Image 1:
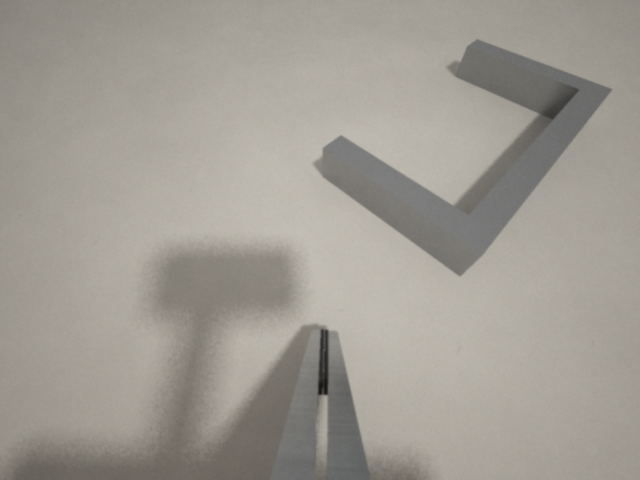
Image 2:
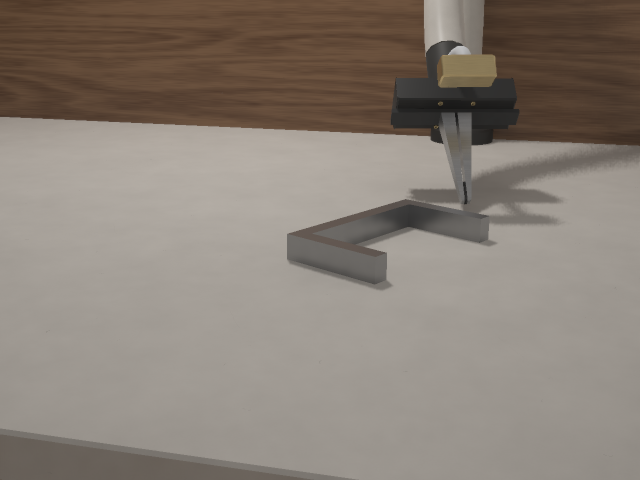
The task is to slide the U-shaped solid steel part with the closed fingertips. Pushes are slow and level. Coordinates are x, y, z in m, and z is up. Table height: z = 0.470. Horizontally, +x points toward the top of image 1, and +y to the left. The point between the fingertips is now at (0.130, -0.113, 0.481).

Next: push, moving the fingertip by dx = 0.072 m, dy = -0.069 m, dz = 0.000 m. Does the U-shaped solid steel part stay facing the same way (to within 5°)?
Yes.

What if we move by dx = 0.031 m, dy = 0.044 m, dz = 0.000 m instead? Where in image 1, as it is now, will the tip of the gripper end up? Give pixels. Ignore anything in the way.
(224, 264)

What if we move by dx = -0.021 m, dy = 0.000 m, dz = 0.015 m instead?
(325, 398)

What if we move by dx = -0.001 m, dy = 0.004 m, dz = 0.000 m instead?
(313, 339)

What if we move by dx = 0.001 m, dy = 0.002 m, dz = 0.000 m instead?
(318, 332)
